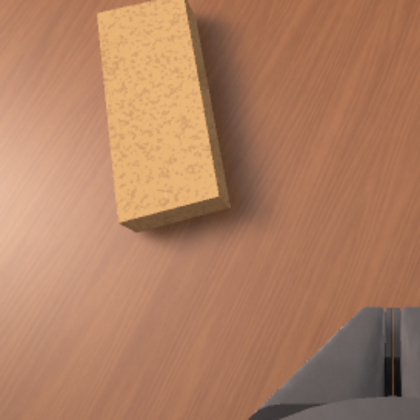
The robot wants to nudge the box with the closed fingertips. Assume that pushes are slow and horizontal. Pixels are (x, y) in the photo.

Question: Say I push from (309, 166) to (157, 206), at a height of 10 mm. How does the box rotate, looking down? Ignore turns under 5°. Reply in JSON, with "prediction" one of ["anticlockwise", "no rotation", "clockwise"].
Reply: {"prediction": "clockwise"}
